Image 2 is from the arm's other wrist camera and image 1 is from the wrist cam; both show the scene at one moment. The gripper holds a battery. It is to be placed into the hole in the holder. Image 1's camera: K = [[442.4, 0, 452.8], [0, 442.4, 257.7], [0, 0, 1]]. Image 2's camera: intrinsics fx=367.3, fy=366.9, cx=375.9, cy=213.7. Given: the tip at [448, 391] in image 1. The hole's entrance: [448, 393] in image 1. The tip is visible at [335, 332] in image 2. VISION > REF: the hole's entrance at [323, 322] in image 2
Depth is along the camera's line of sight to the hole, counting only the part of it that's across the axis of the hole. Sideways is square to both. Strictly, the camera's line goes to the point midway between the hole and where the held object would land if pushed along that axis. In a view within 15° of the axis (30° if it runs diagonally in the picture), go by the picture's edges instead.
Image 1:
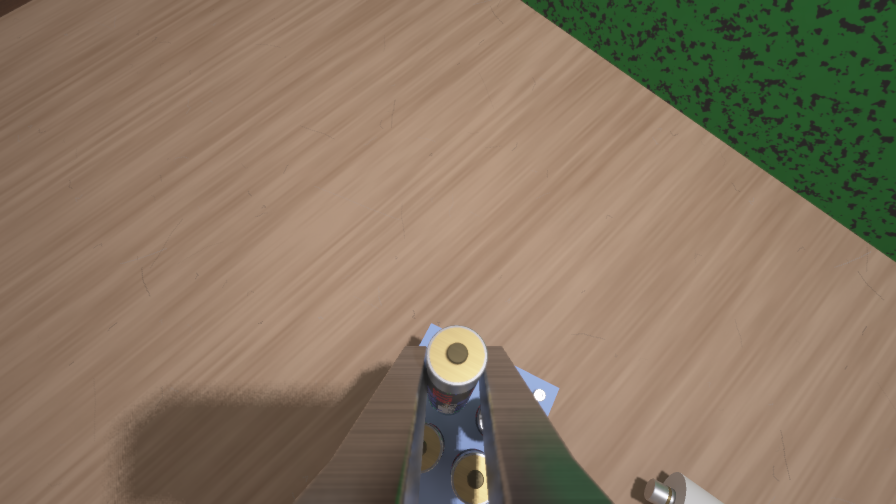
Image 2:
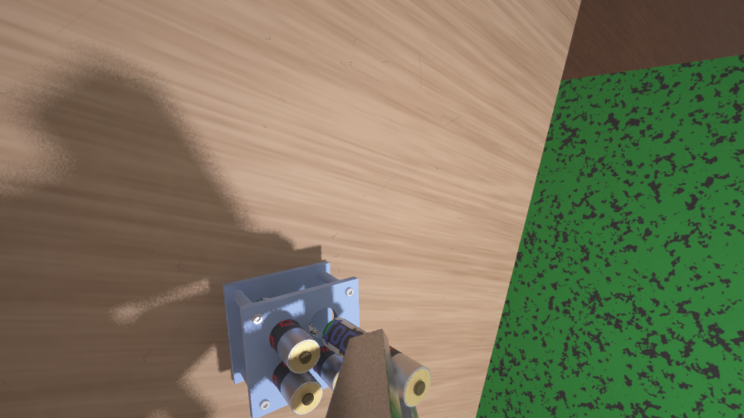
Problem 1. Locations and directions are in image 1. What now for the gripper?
Swing the battery's tail end 3° left and 5° toward the bottom of the picture, pivoting on its tip. Then push it straight in.
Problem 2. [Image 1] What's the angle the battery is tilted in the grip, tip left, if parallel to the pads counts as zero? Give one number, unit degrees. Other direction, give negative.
+3
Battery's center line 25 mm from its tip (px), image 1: [452, 376]
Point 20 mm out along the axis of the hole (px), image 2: [345, 341]
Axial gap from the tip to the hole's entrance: 11.0 mm
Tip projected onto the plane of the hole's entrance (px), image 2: [324, 323]
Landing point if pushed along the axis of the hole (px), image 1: [448, 393]
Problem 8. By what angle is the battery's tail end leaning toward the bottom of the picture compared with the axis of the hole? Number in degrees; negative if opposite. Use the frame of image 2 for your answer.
-5
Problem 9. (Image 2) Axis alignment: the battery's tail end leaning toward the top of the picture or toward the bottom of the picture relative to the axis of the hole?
Up
